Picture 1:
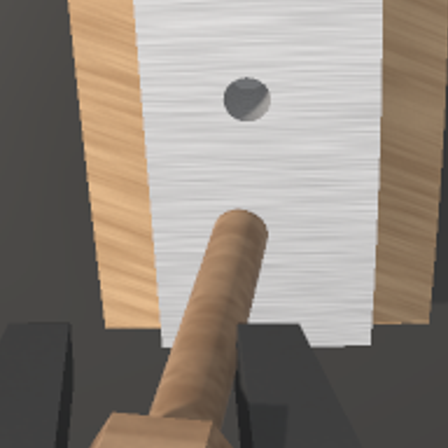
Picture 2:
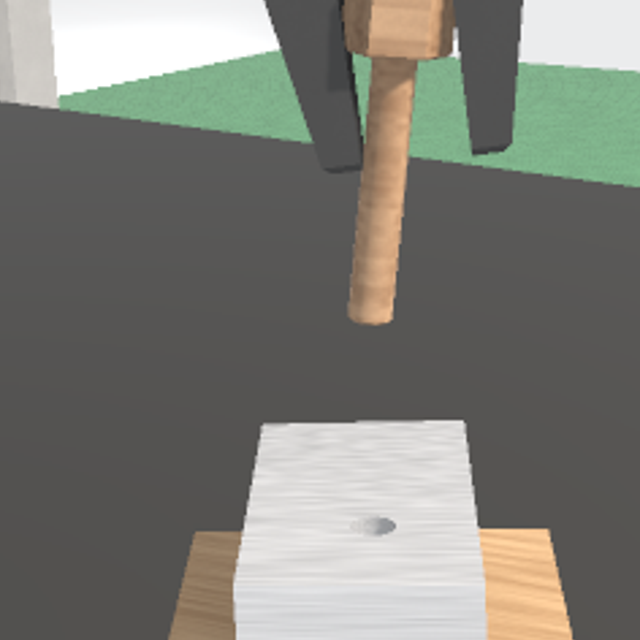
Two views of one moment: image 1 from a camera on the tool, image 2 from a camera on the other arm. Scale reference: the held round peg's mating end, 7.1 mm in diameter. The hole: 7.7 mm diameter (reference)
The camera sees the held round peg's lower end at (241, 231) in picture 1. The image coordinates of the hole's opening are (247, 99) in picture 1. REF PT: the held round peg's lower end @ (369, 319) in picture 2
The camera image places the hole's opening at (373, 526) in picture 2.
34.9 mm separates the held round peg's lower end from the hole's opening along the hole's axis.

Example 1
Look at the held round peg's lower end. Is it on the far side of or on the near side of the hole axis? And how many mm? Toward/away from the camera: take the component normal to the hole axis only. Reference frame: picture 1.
Far side, 5 mm
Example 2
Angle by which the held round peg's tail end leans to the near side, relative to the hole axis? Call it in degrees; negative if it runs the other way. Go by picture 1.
-1
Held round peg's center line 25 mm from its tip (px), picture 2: (384, 170)
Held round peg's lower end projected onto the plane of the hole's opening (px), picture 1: (244, 125)
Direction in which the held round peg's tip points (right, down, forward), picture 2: [-0.05, 0.96, 0.29]
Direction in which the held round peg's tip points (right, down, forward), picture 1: [0.23, -0.43, 0.87]
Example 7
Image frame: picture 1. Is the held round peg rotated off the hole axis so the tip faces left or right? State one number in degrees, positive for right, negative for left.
7
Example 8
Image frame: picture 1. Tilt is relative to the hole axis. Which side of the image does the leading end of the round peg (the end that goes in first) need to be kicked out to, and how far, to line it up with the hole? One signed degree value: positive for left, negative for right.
7°
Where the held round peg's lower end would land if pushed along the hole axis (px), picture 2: (376, 515)
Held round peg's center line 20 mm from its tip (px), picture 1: (214, 322)
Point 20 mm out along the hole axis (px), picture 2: (369, 414)
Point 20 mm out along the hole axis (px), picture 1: (245, 151)
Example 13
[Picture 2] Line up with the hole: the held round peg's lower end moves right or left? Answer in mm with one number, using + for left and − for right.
1
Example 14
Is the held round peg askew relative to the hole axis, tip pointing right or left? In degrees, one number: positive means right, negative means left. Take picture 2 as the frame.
-7
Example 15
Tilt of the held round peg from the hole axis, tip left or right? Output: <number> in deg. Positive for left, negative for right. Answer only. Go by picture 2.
7
